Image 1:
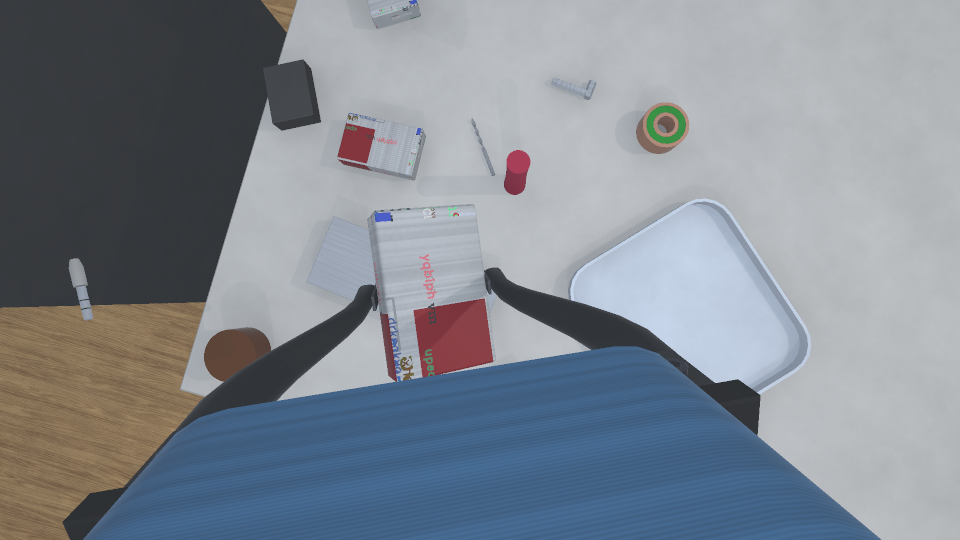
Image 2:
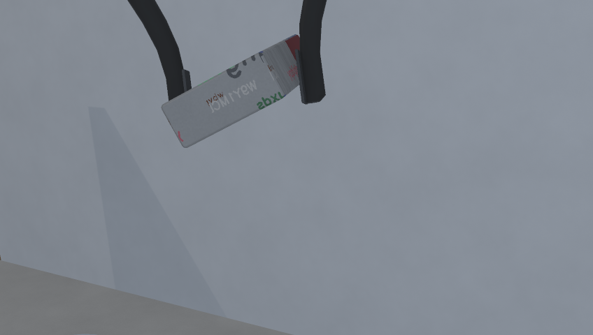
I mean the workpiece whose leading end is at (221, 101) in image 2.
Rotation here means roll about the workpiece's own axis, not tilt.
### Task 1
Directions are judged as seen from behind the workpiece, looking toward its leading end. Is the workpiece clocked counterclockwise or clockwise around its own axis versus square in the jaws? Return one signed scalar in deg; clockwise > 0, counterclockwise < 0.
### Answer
18

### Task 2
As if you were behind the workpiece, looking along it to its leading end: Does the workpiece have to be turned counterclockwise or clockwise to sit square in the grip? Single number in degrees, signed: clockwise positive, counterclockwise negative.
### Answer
-18

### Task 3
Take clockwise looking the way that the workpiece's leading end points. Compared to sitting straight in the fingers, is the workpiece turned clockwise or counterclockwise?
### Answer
clockwise

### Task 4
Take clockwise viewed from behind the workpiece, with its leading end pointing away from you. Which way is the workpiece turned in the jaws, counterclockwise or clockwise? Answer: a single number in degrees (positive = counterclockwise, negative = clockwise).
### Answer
-18
